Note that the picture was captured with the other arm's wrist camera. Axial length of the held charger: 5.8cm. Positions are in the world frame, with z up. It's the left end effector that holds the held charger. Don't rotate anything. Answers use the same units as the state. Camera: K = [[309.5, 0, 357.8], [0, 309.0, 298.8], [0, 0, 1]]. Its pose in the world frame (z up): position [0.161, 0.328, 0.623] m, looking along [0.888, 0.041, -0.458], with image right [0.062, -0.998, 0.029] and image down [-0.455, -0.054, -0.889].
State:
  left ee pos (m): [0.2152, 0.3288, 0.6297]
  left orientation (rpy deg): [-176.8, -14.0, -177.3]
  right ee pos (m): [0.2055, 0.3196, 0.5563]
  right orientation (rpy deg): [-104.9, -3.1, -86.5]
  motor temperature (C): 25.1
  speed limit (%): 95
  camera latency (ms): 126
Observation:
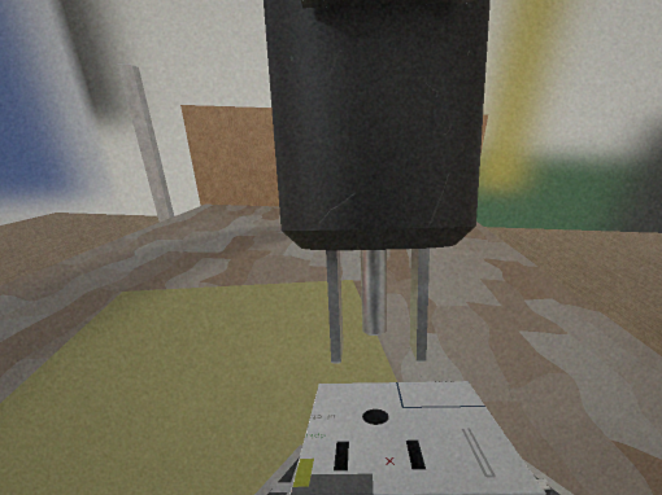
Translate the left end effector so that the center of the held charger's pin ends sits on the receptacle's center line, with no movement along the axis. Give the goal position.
[0.2152, 0.3288, 0.6297]

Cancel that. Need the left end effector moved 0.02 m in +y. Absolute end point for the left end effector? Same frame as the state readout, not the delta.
[0.2152, 0.3488, 0.6297]
